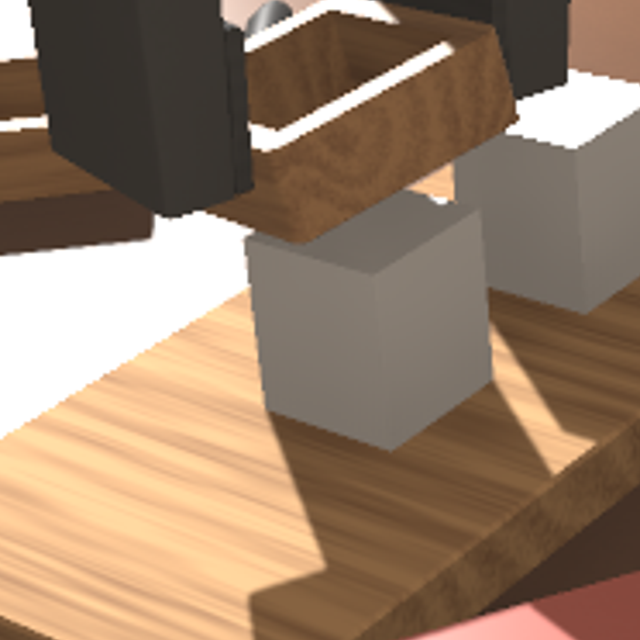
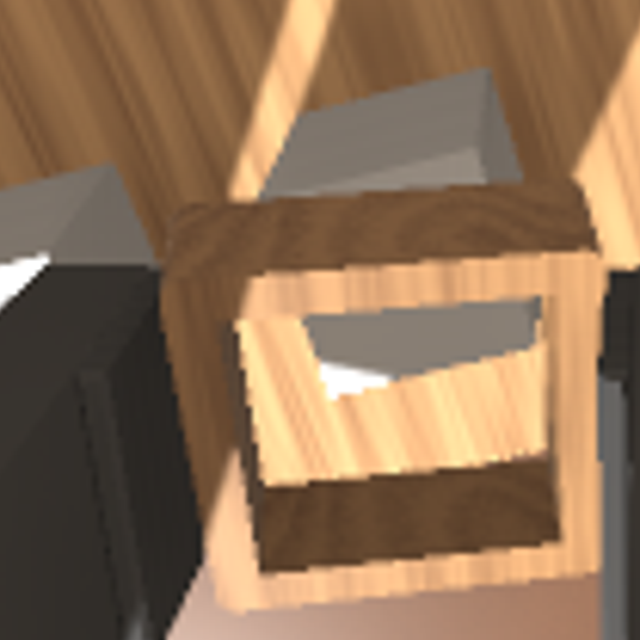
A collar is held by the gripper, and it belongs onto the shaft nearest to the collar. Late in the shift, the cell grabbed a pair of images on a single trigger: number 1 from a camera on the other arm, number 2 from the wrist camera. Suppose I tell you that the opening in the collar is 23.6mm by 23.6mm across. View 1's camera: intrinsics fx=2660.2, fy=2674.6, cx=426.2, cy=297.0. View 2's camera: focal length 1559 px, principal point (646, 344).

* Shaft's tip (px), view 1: (361, 223)
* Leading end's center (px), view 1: (334, 158)
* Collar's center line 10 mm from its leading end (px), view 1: (308, 75)
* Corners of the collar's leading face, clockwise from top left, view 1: (149, 195), (363, 79), (525, 120), (300, 248)
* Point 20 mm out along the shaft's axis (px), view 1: (343, 51)
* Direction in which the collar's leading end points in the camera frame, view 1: [0.26, 0.87, 0.42]
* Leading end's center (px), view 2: (396, 357)
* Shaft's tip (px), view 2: (400, 277)
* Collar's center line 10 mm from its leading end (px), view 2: (401, 433)
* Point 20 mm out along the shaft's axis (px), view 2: (371, 397)
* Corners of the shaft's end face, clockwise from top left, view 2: (254, 203), (475, 148), (538, 347), (330, 396)
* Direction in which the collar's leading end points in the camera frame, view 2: [-0.17, -0.56, 0.81]
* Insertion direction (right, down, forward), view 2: [-0.04, -0.46, 0.89]
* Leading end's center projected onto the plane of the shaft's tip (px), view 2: (404, 320)
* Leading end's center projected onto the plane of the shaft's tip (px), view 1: (340, 212)

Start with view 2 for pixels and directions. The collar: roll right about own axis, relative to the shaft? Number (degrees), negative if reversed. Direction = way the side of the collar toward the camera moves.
14

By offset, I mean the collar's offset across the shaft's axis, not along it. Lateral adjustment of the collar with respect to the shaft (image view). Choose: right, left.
Left

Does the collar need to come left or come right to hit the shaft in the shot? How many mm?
Left, 1 mm

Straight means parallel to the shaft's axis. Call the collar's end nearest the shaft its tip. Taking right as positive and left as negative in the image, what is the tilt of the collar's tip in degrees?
-9°

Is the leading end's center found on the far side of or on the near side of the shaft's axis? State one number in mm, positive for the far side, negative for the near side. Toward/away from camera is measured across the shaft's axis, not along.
4

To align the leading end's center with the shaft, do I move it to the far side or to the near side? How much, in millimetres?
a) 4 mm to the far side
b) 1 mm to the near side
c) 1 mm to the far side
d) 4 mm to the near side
d
